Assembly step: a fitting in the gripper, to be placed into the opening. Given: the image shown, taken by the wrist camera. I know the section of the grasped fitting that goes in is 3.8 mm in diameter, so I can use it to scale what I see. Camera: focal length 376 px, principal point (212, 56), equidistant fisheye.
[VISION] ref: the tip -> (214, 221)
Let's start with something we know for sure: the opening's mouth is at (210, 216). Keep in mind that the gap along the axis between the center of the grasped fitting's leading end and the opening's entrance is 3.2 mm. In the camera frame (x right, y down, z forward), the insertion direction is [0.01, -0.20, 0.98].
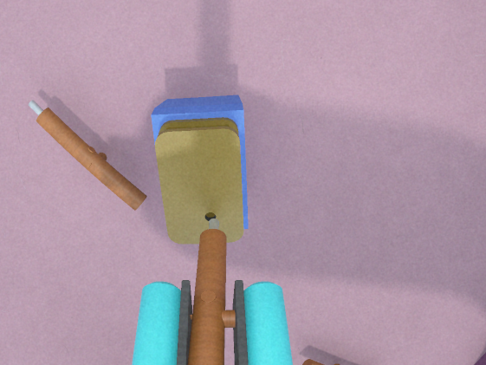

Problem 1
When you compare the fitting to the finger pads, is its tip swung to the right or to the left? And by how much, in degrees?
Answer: 2.2 degrees right
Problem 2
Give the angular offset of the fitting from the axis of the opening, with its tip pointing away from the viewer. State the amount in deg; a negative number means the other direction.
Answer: -6.4
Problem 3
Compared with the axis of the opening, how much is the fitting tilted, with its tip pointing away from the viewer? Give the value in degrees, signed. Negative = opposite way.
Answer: -6.4
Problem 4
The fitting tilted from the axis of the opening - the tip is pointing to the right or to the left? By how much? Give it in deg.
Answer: 1.5 degrees right
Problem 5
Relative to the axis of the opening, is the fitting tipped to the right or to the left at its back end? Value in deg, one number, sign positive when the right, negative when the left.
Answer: -1.5
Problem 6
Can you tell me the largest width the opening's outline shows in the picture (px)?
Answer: 11
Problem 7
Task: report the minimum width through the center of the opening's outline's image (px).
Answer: 9
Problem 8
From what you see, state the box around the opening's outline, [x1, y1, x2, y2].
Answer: [204, 212, 216, 221]
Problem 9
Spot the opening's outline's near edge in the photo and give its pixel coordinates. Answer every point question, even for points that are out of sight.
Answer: (210, 212)
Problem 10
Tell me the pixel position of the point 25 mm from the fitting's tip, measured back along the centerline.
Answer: (211, 271)
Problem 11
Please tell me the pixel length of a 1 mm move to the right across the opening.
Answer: 2.6
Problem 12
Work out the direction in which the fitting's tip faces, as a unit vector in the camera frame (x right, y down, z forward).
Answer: [0.04, -0.30, 0.95]
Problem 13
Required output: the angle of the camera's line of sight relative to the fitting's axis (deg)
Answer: 42.8
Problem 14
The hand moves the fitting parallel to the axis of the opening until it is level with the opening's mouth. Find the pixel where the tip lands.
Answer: (214, 216)
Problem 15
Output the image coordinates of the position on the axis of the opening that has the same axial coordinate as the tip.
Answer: (210, 221)
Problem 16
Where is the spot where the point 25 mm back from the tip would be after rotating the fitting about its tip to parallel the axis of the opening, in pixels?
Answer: (213, 265)
